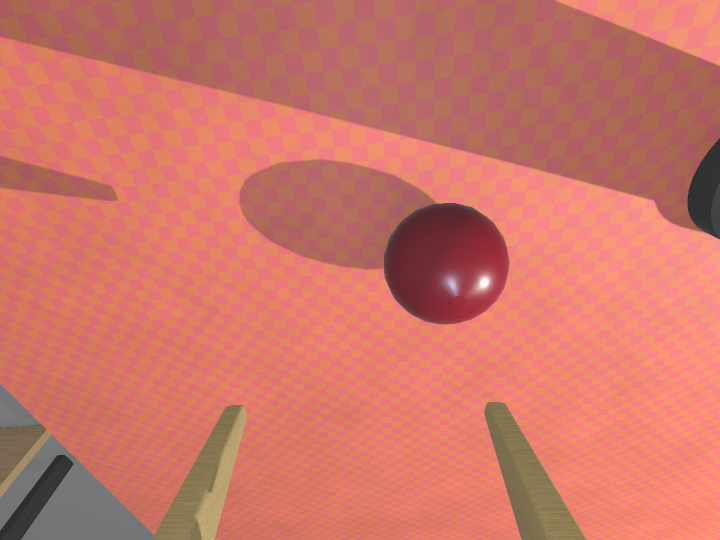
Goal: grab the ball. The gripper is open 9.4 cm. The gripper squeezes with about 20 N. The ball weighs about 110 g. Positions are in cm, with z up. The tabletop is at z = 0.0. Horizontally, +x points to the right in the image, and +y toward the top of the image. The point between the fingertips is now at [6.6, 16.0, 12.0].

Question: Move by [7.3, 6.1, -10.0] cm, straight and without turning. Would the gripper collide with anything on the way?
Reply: No.

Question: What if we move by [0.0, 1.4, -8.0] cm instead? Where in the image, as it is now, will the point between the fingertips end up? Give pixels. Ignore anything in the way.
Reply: [363, 269]

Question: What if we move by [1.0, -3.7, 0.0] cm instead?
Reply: [386, 460]

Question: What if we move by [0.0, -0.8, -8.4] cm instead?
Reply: [363, 296]

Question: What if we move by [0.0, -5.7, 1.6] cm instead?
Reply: [364, 520]
